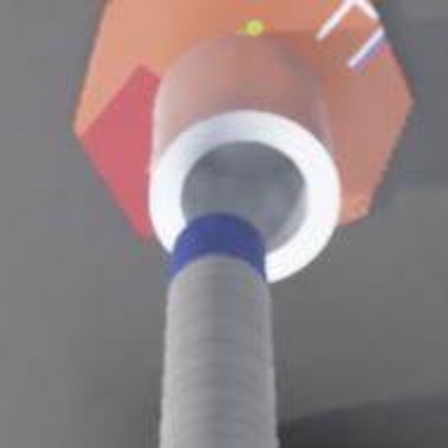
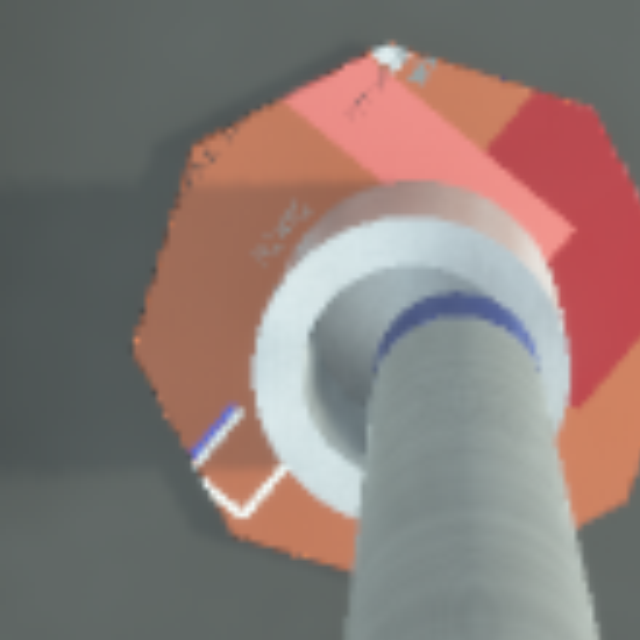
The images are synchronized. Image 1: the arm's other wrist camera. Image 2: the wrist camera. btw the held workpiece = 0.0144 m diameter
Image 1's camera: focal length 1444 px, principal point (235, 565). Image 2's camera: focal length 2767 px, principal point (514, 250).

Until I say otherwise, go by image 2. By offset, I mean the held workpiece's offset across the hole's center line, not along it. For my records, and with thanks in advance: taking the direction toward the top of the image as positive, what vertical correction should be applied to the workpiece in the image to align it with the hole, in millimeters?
-2 mm
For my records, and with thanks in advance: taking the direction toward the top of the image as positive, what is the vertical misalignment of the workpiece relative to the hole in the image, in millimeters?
+2 mm
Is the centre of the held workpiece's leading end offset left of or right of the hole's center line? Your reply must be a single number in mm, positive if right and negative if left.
4
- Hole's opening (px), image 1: (244, 201)
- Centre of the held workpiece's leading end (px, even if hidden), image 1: (218, 253)
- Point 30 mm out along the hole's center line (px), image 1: (250, 305)
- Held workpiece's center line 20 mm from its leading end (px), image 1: (218, 325)
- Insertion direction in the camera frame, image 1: [-0.02, -0.67, 0.74]
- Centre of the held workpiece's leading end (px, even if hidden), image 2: (456, 371)
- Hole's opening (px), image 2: (411, 374)
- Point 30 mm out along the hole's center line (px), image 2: (404, 442)
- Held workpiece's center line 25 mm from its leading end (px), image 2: (459, 430)
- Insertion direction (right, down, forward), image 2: [-0.02, -0.14, 0.99]
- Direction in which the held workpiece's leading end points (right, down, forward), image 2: [-0.03, -0.14, 0.99]
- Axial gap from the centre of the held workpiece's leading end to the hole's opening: 12 mm
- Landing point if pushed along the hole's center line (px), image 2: (456, 348)
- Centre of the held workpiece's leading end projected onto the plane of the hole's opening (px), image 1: (218, 215)
